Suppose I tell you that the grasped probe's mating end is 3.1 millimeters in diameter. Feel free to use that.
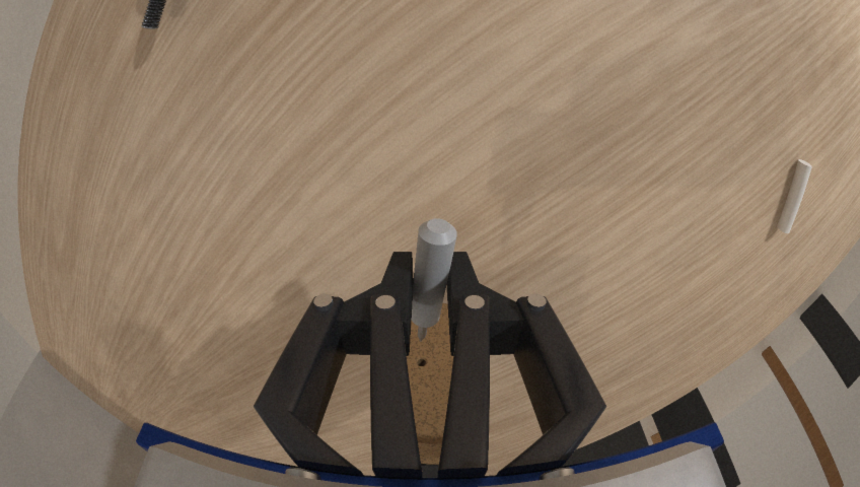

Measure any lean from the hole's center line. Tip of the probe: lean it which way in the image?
Right
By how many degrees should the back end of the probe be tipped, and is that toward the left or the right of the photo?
5°, toward the left.
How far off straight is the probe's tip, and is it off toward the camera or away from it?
8°, away from the camera
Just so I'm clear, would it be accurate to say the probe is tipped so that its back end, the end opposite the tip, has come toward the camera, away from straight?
Yes
